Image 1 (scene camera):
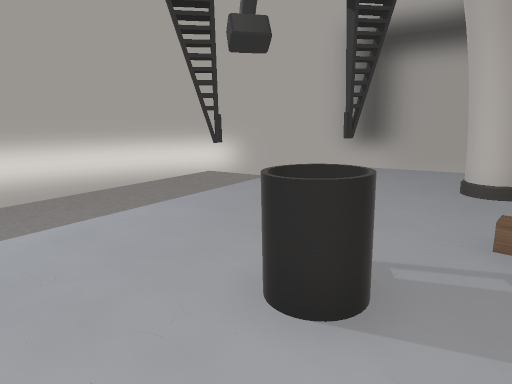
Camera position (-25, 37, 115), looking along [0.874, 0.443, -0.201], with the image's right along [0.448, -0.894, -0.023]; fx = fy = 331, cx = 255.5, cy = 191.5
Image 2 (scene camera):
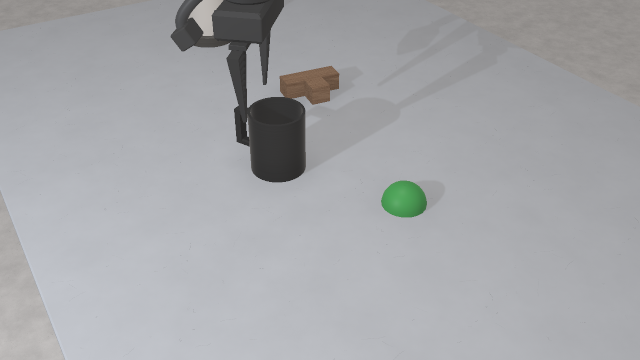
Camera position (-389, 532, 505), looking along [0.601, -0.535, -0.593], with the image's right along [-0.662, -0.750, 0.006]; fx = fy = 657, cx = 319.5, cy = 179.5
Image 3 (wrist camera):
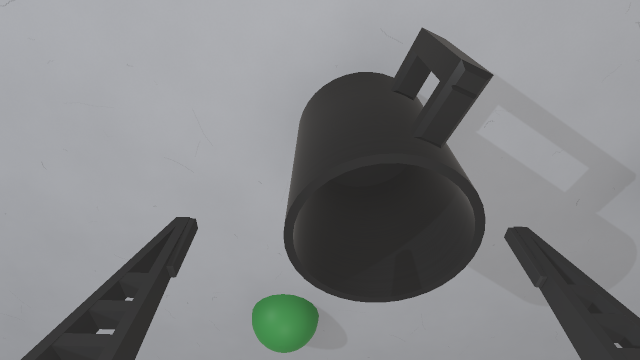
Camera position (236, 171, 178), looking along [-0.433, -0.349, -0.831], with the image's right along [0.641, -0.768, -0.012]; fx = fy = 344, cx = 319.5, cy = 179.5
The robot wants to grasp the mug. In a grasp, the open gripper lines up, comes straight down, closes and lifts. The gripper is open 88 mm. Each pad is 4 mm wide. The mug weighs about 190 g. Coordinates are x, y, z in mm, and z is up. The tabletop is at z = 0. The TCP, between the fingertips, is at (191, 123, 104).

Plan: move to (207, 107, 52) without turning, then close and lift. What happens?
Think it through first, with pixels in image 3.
Open fingertips: (291, 134) and (507, 140)
Their height above the table: 52 mm
Way in: clear.
The fingers overlap it by 33 mm from their tips.
Width at the pads: 48 mm
Once gripped, the pads press on it head-on.
Weight: about 190 g
Center of mass: (374, 159), 20 mm horizontally from the middle of where it's gripped
The pads can hold that.
Answer: It's held firmly, and lifts cleanly.

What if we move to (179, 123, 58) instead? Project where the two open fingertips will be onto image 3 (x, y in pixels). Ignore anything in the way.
(217, 165) and (431, 171)

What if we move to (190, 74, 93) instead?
(323, 272) and (566, 278)

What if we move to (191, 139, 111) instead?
(131, 211) and (481, 221)

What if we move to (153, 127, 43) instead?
(190, 180) and (375, 185)

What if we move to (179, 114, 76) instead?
(226, 204) and (459, 210)

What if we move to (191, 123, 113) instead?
(186, 246) and (521, 256)

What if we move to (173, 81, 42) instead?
(292, 202) and (468, 207)
